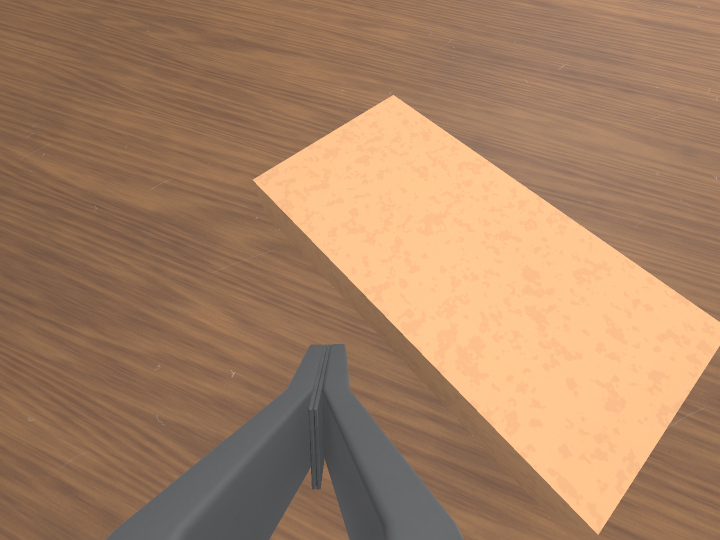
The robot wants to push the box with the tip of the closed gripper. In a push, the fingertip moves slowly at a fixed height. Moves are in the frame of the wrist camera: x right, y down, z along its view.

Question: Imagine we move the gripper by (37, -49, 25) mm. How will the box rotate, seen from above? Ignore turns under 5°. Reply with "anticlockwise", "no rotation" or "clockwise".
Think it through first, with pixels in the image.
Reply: The push goes from (328, 372) to (425, 234).
In the image, it goes mostly up.
The center of mass is at (455, 262). Projected to the push's height, it's at (456, 258).
The push's line passes left of the center of mass.
Pushing up, left of the center of mass, turns it clockwise.
Answer: clockwise

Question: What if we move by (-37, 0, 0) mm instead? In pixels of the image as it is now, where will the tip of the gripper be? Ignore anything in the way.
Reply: (218, 372)
